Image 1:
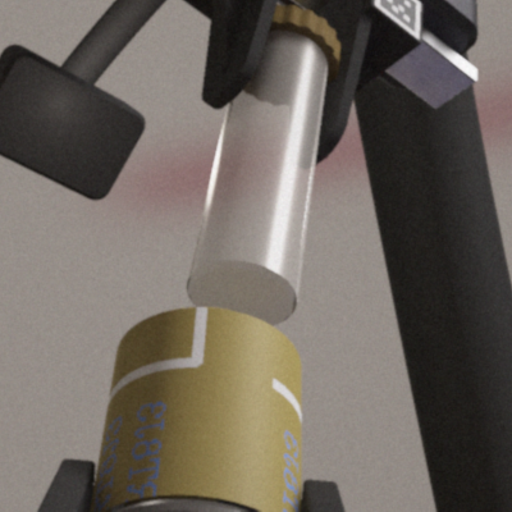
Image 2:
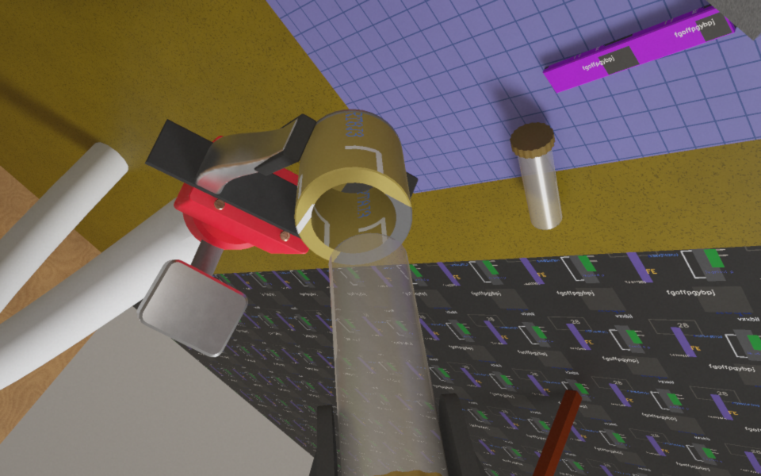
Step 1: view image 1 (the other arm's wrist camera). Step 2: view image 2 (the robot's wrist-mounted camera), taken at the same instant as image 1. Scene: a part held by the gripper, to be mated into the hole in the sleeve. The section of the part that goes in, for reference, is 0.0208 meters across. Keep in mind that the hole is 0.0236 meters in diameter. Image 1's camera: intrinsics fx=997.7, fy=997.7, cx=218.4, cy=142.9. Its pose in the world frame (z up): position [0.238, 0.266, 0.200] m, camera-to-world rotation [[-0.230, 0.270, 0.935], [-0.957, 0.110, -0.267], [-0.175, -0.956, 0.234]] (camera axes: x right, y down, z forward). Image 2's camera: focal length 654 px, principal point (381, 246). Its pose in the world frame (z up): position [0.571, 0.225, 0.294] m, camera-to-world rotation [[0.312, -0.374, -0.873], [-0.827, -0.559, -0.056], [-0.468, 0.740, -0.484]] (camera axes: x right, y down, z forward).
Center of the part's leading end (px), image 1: (240, 299)
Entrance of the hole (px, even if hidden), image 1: (208, 363)
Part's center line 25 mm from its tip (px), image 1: (258, 200)
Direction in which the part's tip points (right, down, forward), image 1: [-0.16, 0.70, -0.69]
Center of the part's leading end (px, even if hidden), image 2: (368, 260)
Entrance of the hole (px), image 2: (353, 219)
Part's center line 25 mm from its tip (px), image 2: (377, 333)
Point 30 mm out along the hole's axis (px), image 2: (355, 289)
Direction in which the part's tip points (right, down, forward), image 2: [-0.10, -0.67, 0.74]
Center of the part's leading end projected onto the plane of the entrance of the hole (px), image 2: (366, 230)
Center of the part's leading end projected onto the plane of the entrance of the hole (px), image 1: (237, 362)

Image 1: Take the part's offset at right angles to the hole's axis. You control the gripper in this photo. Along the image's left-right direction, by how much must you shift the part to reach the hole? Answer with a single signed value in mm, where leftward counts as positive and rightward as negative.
+5 mm

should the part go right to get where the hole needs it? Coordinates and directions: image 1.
no

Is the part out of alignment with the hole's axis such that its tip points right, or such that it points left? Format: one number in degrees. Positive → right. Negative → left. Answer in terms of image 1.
-6

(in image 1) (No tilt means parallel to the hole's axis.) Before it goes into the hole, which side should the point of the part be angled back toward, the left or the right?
It should be angled back toward the right.

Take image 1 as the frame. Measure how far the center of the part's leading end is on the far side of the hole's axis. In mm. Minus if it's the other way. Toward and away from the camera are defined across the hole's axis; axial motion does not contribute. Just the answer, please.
-1

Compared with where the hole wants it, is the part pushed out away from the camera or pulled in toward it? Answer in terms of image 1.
Pulled in

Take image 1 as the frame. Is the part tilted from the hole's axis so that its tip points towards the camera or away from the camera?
Away

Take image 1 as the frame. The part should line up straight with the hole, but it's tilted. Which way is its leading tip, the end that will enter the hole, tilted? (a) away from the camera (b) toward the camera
a
